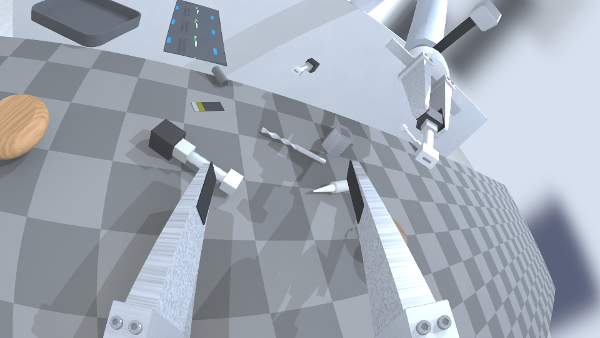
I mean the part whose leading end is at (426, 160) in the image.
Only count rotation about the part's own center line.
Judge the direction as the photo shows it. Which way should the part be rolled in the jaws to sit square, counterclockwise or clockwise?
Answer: Clockwise
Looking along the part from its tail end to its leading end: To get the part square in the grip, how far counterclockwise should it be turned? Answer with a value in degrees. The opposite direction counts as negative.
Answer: 16
